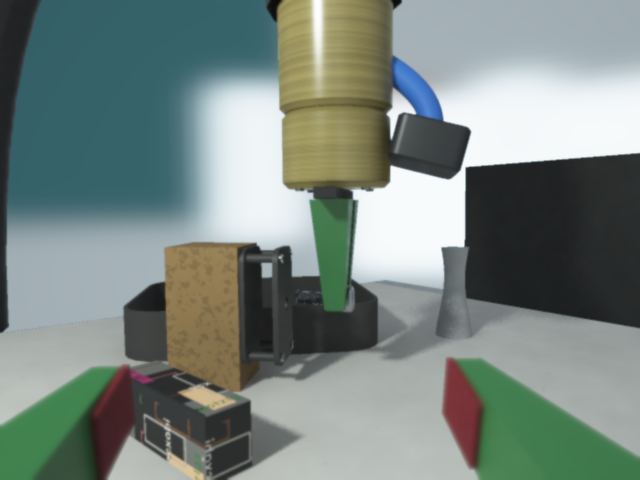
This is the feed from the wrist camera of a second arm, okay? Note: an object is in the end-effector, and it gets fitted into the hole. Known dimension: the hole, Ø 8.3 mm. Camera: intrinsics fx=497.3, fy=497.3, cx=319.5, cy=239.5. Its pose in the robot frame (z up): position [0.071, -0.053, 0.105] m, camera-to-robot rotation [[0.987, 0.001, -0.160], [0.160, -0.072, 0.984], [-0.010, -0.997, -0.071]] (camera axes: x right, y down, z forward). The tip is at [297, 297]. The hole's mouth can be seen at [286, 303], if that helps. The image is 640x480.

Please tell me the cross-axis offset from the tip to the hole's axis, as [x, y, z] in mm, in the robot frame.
[0.0, 0.0, -4.0]
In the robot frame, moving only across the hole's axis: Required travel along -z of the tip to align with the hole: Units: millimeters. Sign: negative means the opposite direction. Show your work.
Move toward the bottom of the picture ≈ 3.9 mm, along [0.00, -0.19, -0.98]
Move to the far side ≈ 0.8 mm, along [0.00, 0.98, -0.19]
z: 3.9 × -0.98 + 0.8 × -0.19 = -4.0 mm
So: 4.0
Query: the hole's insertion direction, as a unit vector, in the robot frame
[-1.00, 0.00, 0.00]
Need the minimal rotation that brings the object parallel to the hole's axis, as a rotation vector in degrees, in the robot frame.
[0, 0, 4]
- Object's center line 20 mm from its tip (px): [330, 298]
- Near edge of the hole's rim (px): [284, 303]
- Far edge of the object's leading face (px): [298, 297]
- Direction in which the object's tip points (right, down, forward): [-0.97, -0.01, 0.23]
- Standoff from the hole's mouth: 6.4 mm
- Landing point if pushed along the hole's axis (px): [286, 296]
